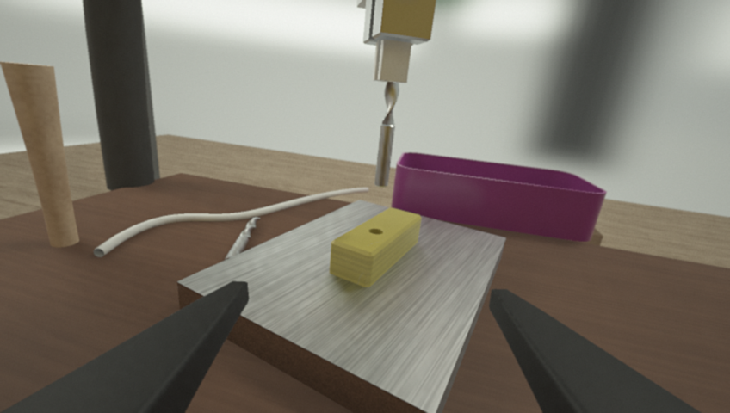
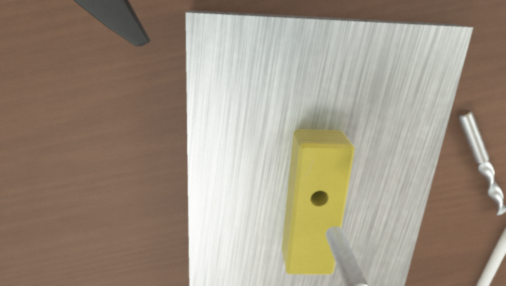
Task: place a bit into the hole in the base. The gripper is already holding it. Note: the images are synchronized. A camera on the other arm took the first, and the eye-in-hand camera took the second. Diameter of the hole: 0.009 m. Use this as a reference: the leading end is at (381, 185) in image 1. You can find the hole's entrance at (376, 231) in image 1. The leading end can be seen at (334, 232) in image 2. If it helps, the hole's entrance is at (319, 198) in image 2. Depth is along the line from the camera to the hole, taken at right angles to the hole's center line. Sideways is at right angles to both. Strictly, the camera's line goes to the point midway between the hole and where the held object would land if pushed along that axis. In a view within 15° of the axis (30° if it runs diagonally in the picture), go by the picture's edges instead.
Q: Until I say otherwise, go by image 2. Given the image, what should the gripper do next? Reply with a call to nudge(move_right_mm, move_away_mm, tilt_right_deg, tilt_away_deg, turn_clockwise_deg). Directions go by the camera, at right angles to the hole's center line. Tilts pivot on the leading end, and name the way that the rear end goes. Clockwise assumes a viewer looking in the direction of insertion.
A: nudge(-0.1, 0.5, 0, 0, 0)
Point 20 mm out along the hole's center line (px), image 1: (379, 200)
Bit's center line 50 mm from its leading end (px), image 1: (391, 95)
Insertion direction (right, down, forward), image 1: [-0.09, 0.94, 0.32]
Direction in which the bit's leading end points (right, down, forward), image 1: [-0.09, 0.94, 0.32]
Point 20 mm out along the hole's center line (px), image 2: (329, 221)
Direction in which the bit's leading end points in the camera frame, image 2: [-0.06, -0.39, 0.92]
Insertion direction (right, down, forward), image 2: [-0.06, -0.39, 0.92]
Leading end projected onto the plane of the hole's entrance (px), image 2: (319, 197)
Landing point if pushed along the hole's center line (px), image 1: (375, 231)

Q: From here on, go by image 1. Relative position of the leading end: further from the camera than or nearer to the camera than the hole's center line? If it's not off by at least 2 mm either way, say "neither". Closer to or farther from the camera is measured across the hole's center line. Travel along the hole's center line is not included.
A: neither

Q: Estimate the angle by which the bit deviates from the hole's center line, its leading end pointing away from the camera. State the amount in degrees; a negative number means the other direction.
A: 0
